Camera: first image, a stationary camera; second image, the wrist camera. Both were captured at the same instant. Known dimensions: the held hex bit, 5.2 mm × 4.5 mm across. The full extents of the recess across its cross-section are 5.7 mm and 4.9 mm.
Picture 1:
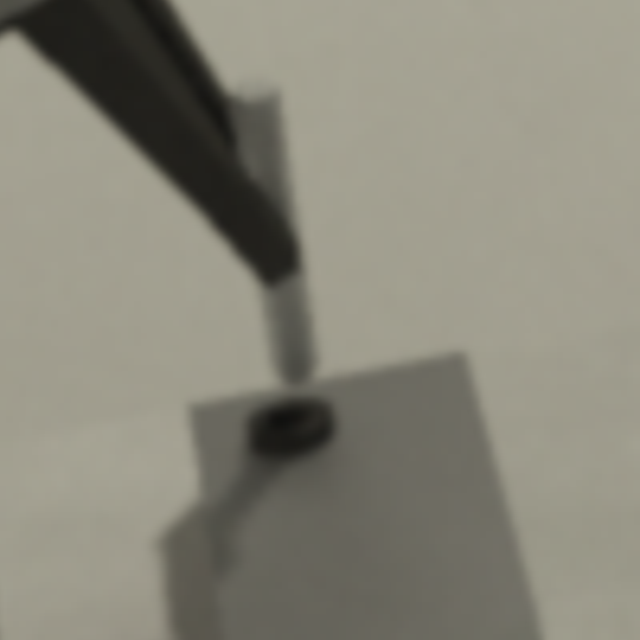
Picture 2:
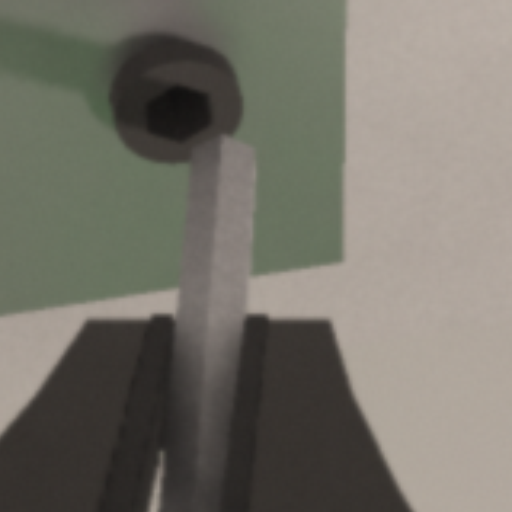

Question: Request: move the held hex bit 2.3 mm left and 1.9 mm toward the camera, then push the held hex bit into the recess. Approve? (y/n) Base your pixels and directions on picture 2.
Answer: No. Swing the held hex bit's back end 13 degrees right and 2 degrees away from the camera, pivoting on its tip. Then make that move, and guide it straight in.

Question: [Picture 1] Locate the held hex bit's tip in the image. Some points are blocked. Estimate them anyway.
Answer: [296, 372]

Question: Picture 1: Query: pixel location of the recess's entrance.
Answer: [289, 417]

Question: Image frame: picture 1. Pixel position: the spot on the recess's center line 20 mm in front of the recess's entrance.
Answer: [264, 253]

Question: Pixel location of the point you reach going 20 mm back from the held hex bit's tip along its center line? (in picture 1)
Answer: [274, 228]

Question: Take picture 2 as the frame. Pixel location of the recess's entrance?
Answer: [179, 114]

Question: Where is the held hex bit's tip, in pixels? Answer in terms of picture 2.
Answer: [224, 158]

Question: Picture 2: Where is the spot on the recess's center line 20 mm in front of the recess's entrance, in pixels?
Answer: [227, 303]

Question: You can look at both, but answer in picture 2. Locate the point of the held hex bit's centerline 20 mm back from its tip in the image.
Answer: [209, 360]

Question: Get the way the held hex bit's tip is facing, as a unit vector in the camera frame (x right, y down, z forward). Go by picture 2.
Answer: [-0.01, -0.70, 0.72]

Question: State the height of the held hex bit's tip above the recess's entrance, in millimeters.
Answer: 4.0

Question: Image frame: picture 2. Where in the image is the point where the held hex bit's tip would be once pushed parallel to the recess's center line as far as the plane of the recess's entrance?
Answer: [215, 125]

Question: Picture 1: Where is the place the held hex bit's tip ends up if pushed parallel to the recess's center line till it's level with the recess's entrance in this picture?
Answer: [301, 404]
